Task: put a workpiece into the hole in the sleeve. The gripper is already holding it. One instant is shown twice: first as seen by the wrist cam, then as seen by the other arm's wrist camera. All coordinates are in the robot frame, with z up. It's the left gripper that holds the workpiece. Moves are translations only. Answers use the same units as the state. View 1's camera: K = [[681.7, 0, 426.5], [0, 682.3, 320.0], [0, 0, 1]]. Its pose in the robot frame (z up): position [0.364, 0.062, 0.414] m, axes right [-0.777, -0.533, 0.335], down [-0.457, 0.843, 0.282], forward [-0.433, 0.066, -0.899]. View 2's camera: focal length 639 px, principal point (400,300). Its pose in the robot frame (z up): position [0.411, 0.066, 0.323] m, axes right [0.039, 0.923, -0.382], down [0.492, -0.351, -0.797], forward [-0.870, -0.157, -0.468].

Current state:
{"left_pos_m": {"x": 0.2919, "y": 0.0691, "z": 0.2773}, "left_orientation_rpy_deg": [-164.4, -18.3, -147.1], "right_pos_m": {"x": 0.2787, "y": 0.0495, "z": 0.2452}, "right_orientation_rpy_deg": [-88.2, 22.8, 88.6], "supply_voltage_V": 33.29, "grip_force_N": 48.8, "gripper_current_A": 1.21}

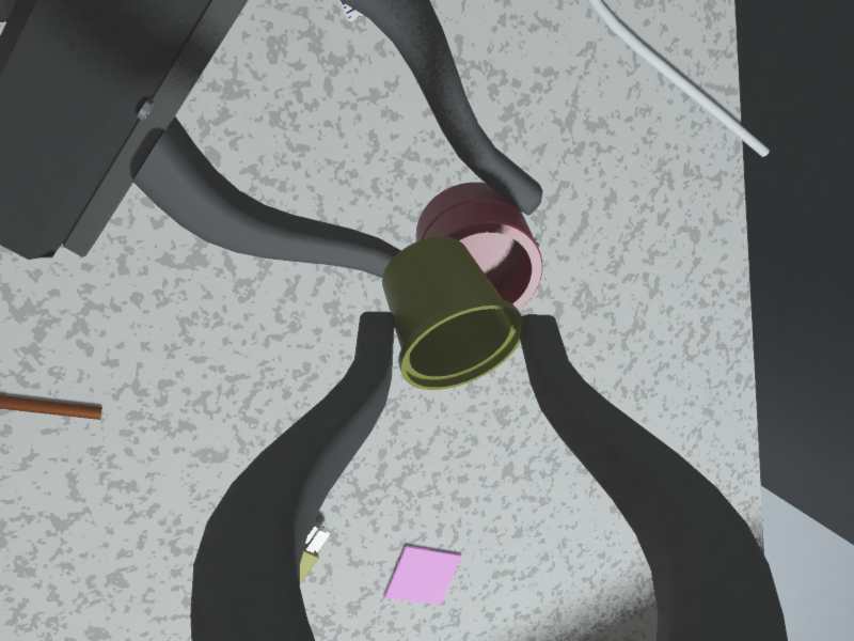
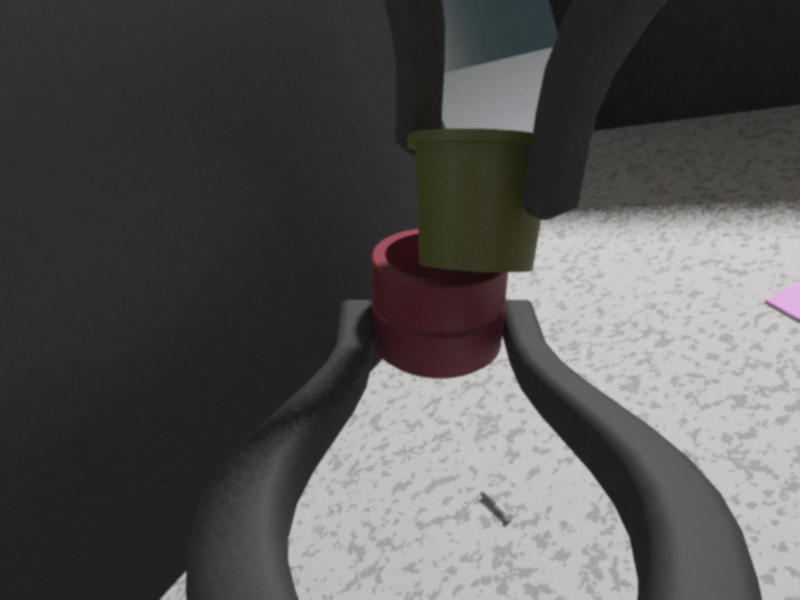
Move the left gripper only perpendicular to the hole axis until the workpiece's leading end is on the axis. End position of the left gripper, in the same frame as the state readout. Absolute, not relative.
{"x": 0.2769, "y": 0.0641, "z": 0.2794}
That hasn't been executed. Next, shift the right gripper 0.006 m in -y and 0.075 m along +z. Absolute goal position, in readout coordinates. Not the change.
{"x": 0.2787, "y": 0.0435, "z": 0.3202}
